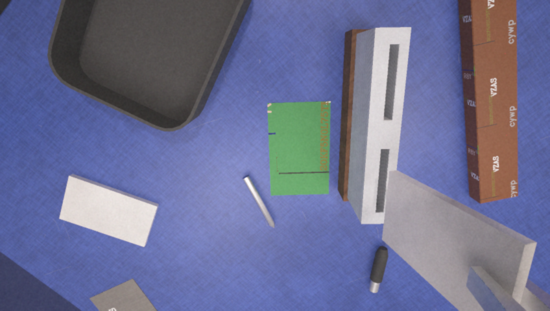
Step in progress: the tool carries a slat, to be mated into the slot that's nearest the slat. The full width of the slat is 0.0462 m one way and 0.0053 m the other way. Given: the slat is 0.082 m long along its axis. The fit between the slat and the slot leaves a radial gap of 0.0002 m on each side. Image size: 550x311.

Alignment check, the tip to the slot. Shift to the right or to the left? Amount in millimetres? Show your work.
Tip at [389, 205], slot at [382, 181]
Gap along the axis ≈ 23.3 mm
Pushed straight in, it lands at [377, 190]
Its miss has a component of 4.1 px to the left
Scale that way ≈ 1.46 px/mm
Offset = 4.1 / 1.46 = 2.8 mm
Answer: 2.8 mm right

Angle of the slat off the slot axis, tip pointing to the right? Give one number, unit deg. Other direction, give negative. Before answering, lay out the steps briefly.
Tip at [389, 205]
50 mm back along its center line: [451, 250]
If it were straight, that would be at [426, 253]
The difference has a component of 26.2 px to the right
At about 2.14 px/mm, that's 26.2 / 2.14 = 12.2 mm
Its back end leans asin(12.2 / 50) = 14° that way, so its tip points to the left
Answer: -14

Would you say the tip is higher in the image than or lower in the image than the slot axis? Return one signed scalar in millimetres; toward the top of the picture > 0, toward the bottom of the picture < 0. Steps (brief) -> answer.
Tip at [389, 205], slot at [382, 181]
Gap along the axis ≈ 23.3 mm
Pushed straight in, it lands at [377, 190]
Its miss has a component of 9.1 px toward the bottom of the picture
Scale that way ≈ 1.36 px/mm
Offset = 9.1 / 1.36 = 6.7 mm
Answer: -6.7

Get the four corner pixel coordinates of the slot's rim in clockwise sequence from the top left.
[381, 149], [389, 149], [383, 212], [375, 212]

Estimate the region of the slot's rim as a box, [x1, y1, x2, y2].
[375, 149, 389, 212]

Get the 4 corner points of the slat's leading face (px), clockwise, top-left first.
[389, 170], [396, 170], [389, 238], [381, 239]

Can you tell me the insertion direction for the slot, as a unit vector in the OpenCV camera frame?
[0.00, -0.29, 0.96]
